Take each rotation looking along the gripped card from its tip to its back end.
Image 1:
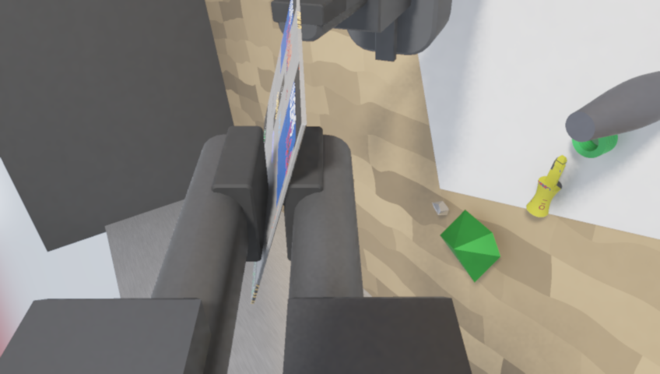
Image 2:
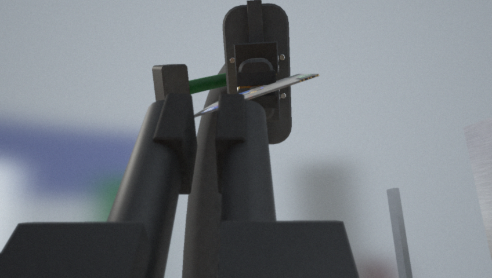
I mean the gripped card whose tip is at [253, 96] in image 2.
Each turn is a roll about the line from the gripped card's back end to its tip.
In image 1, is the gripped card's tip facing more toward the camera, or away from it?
Away

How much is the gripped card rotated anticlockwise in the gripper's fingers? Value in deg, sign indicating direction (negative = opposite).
15
